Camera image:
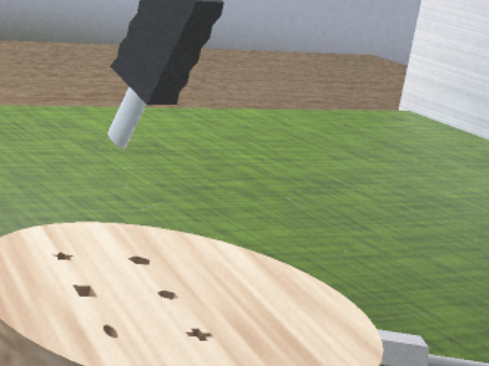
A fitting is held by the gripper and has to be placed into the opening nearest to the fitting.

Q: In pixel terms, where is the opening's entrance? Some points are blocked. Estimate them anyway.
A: (110, 331)
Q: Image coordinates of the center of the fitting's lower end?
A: (116, 140)
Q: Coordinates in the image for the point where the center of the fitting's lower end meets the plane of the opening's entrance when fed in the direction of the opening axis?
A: (86, 335)
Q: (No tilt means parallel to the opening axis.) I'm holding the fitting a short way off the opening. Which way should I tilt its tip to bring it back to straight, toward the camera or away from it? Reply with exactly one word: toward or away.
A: toward
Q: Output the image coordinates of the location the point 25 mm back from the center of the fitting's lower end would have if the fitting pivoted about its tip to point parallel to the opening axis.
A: (136, 13)
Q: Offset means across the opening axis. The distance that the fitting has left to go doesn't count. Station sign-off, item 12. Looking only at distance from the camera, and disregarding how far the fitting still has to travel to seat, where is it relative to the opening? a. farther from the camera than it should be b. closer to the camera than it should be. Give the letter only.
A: b
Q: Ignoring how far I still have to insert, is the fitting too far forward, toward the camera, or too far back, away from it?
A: It's too far forward.
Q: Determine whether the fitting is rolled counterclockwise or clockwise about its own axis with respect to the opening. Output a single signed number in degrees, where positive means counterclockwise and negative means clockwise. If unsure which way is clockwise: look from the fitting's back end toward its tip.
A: +22
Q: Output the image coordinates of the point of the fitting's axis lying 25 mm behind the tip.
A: (168, 31)
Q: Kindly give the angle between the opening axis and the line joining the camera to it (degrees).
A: 66 deg
